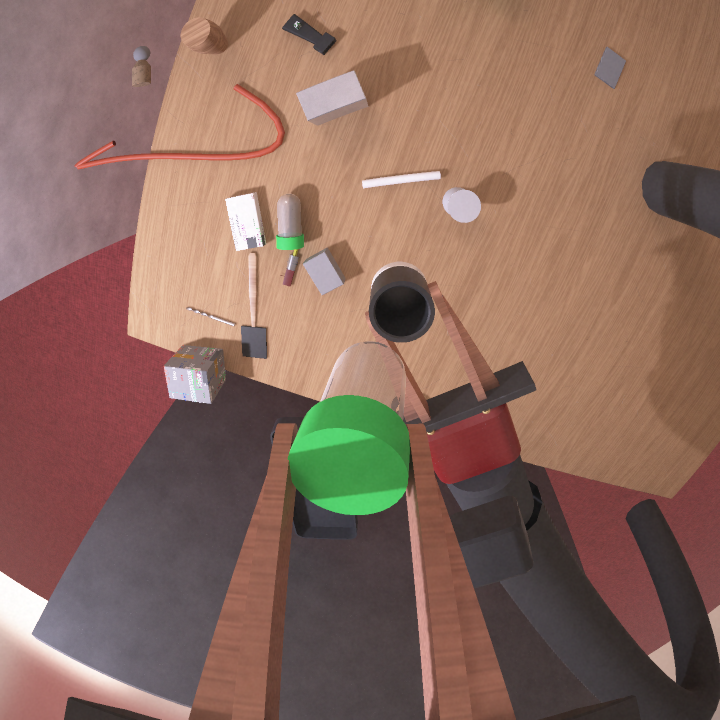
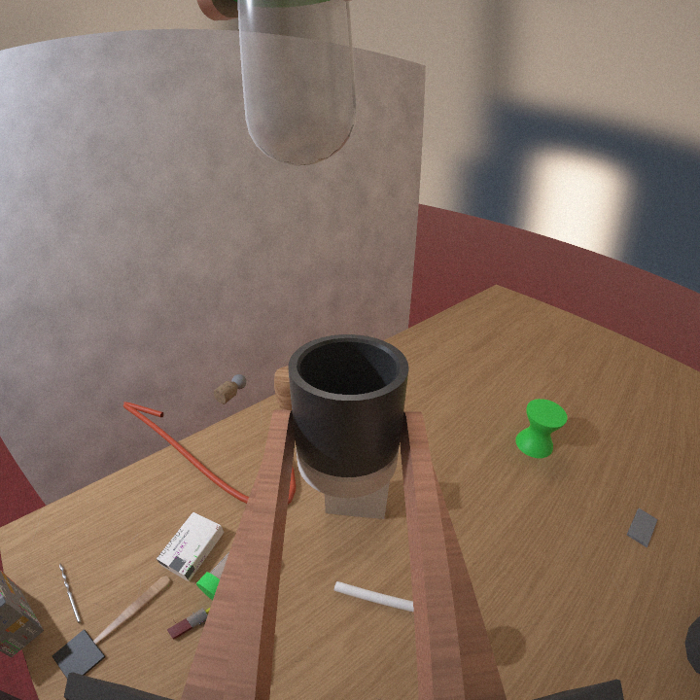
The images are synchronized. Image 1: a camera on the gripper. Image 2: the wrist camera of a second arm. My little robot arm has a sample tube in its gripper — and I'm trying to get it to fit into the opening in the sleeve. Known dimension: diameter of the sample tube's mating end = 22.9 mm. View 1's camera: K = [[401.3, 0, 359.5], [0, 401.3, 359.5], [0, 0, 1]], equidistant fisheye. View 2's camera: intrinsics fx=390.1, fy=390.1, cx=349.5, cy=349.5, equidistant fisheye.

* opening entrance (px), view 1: (401, 312)
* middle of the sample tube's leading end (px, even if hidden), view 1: (373, 360)
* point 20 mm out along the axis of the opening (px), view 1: (403, 331)
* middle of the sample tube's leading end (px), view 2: (305, 164)
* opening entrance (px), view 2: (348, 363)
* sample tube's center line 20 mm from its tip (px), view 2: (298, 74)
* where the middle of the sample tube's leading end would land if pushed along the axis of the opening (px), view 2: (310, 350)
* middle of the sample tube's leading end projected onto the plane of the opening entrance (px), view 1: (376, 311)
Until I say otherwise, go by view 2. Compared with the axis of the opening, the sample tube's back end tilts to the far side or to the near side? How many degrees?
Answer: 2° to the far side
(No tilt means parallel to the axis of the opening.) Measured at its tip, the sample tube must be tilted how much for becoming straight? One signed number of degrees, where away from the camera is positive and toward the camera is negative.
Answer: +2°
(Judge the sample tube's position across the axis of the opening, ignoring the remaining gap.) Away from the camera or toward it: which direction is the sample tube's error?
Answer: Away from the camera.
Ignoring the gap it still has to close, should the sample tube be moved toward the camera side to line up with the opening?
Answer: Yes
